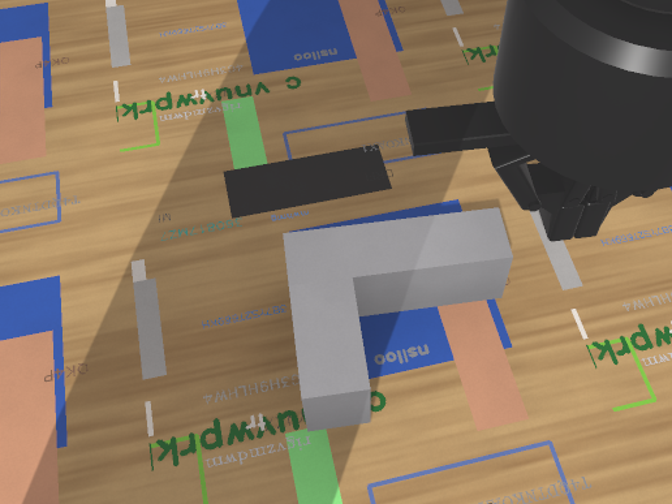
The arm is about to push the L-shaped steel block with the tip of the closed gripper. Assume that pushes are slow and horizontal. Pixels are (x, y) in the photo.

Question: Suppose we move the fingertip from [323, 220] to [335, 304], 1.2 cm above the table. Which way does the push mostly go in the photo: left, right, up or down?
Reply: down

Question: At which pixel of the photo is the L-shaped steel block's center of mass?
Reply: [374, 296]

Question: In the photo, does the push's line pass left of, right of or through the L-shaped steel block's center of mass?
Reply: Left of it

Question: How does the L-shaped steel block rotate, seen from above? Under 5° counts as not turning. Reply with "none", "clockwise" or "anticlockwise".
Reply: anticlockwise
